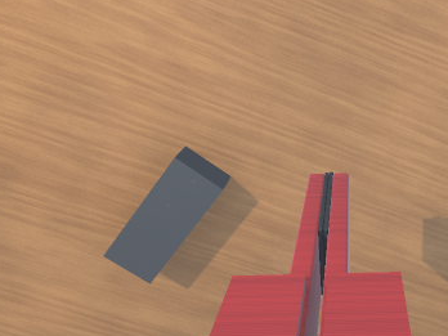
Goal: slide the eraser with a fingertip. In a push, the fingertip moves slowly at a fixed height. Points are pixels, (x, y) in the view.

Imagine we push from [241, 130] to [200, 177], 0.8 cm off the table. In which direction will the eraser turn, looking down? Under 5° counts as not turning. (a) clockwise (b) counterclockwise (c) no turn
c
